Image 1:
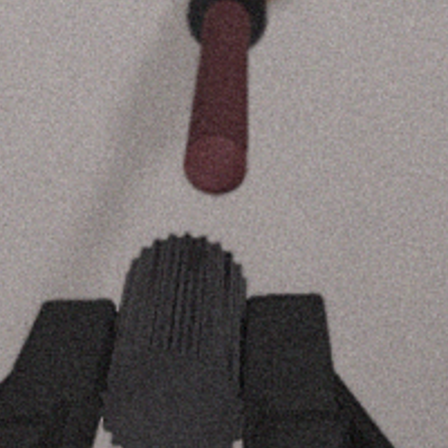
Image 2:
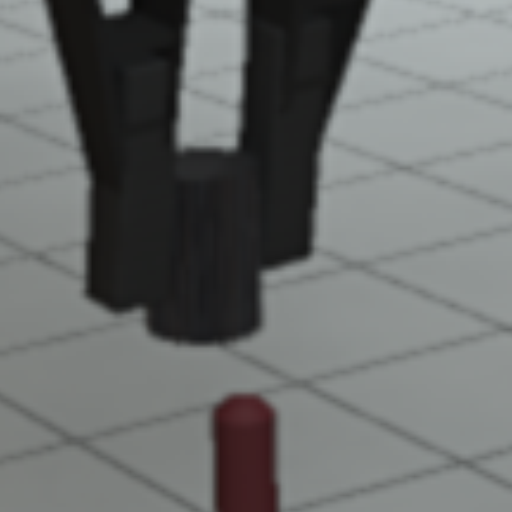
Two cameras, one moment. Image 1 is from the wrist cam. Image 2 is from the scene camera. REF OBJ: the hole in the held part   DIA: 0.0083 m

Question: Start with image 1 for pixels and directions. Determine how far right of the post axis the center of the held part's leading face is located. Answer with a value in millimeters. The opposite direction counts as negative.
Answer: -2.1
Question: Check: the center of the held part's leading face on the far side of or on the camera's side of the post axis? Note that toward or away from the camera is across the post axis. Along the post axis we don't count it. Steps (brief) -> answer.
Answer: Image 1: leading end at (186, 287), post at (214, 172)
Image 2: leading end at (204, 326), post at (243, 398)
Let g be the gap along the axis, d the offset away from image 1's camera, and s the offset to the right in image 1
s ≈ -2.1 mm
In image 1 it looks 13.6 mm out along the axis: 0.45 g + 0.89 d + 0.02 s = 13.6
In image 2 it looks 9.3 mm out along the axis: 0.93 g + 0.31 d - 0.18 s = 9.3
Solving: g = 5.4 mm, d = 12.6 mm
=> Far side
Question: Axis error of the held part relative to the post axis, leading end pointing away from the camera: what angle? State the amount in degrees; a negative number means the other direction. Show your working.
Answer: If it were straight, the held part would be seen about 33° from end-on
It's seen about 33° from end-on
Its tail end leans 33 - 33 = 0°
=> 0
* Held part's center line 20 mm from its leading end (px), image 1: (173, 400)
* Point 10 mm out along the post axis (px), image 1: (211, 213)
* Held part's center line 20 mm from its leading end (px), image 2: (199, 176)
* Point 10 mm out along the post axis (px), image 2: (241, 323)
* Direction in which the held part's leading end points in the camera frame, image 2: [0.09, 0.95, 0.31]
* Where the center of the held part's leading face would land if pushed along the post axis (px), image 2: (205, 365)
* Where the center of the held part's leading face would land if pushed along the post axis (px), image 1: (188, 263)
